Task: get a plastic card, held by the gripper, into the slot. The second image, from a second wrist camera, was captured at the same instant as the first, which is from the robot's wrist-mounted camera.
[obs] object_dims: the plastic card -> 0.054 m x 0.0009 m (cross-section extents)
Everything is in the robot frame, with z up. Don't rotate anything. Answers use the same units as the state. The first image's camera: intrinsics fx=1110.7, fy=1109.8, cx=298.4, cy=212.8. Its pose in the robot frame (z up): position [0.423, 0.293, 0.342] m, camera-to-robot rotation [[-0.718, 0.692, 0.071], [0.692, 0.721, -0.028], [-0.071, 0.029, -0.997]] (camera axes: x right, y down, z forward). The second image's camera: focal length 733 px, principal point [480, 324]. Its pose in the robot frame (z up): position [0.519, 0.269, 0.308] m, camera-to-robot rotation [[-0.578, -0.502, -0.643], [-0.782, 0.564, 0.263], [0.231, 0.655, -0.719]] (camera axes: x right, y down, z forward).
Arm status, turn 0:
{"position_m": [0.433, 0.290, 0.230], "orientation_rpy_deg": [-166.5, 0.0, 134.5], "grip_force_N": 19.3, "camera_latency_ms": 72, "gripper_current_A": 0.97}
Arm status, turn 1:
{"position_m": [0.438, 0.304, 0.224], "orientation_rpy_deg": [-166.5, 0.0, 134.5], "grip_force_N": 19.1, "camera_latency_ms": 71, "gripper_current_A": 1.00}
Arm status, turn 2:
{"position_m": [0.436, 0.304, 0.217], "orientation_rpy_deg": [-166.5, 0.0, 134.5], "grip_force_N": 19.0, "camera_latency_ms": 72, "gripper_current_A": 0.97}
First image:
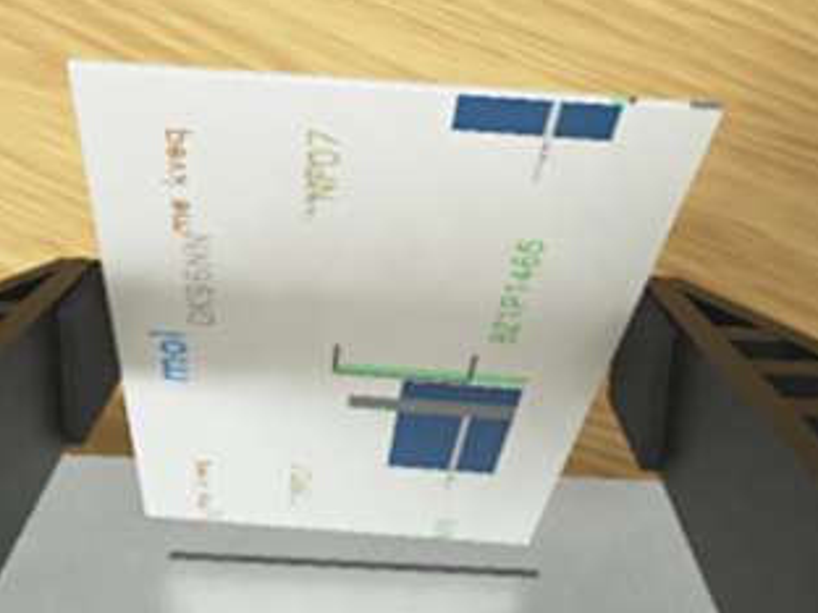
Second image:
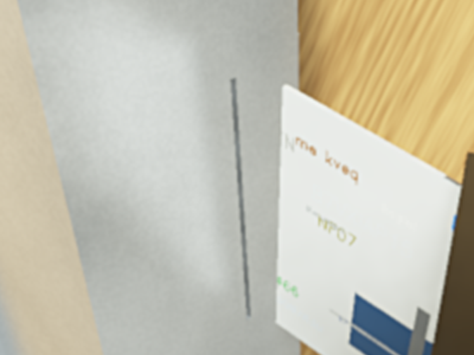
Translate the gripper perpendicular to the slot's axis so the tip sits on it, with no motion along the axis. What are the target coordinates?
[0.435, 0.306, 0.218]
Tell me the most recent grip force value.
19.0 N
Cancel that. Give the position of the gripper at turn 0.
[0.433, 0.290, 0.230]
